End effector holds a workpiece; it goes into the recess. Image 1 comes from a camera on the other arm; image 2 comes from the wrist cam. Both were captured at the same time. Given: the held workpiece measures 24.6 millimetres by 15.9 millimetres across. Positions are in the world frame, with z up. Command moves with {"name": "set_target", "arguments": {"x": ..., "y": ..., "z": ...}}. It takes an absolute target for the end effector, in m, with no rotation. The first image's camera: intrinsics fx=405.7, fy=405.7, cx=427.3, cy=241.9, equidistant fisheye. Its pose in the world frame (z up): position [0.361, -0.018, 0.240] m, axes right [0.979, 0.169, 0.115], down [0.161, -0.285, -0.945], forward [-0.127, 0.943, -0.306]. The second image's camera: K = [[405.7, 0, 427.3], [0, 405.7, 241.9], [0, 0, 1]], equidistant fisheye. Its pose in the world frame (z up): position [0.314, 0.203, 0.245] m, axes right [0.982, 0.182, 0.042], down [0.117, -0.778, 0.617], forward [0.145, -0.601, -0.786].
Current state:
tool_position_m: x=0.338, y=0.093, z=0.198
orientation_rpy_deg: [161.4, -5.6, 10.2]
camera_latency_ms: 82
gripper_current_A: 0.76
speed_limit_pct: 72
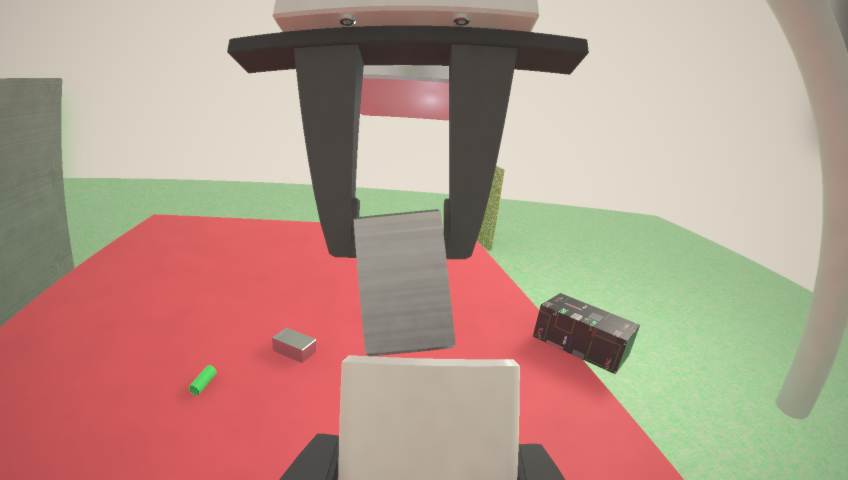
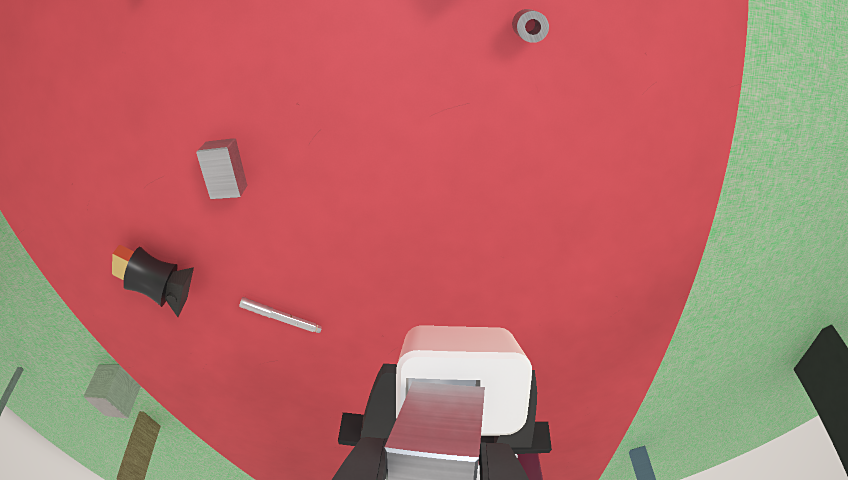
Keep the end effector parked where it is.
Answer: {"name": "set_target", "arguments": {"x": 0.338, "y": 0.093, "z": 0.198}}
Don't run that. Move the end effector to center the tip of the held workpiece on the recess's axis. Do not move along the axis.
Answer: {"name": "set_target", "arguments": {"x": 0.336, "y": 0.092, "z": 0.198}}
